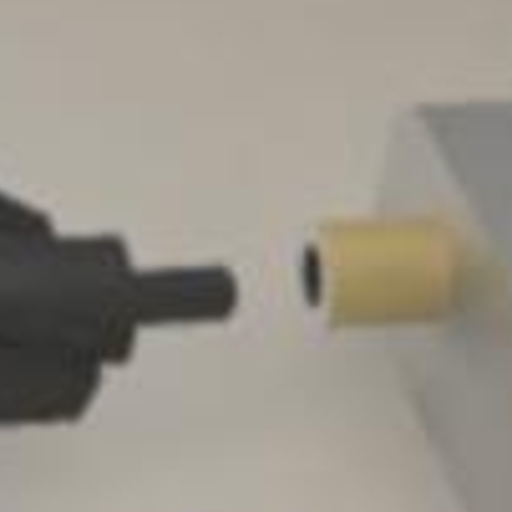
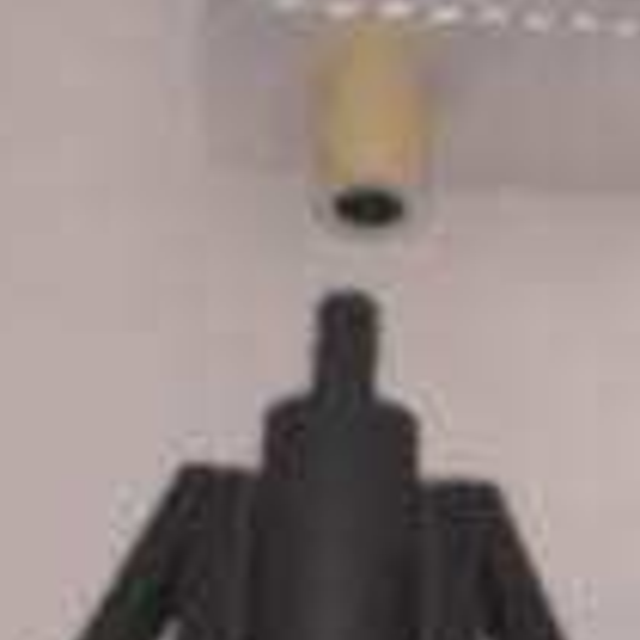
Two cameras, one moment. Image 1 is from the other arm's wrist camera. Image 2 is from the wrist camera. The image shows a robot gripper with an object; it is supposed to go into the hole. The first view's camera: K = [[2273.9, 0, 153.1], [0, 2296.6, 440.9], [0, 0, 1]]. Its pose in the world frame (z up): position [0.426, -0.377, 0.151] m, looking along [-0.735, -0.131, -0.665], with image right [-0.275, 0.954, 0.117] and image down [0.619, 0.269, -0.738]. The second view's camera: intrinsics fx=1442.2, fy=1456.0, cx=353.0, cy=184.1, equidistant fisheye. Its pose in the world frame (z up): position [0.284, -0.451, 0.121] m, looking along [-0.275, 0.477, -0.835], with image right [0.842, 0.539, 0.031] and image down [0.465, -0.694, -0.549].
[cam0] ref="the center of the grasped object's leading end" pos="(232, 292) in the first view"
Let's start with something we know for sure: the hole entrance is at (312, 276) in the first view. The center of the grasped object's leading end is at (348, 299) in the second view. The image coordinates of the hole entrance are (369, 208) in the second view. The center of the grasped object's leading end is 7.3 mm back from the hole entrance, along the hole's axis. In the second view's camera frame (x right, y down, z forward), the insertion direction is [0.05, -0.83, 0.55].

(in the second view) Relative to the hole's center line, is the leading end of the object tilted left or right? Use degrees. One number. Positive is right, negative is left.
0.0
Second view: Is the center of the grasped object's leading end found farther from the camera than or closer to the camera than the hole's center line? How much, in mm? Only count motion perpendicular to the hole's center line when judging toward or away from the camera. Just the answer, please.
2 mm farther
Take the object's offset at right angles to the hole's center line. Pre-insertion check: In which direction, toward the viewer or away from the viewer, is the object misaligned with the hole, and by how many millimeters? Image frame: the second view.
Away from the viewer, 2 mm
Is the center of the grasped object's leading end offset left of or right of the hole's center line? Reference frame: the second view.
left
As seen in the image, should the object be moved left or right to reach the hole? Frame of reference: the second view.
Right
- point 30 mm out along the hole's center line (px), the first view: (3, 294)
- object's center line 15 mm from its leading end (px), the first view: (79, 301)
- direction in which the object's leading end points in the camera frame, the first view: [0.96, -0.07, 0.25]
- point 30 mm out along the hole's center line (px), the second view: (351, 557)
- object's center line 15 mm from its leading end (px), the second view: (338, 471)
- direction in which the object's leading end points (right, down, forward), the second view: [0.05, -0.83, 0.55]
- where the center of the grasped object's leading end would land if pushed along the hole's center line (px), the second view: (353, 223)
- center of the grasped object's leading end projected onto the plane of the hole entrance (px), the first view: (304, 288)
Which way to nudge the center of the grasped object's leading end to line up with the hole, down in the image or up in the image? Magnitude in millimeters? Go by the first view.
1 mm up
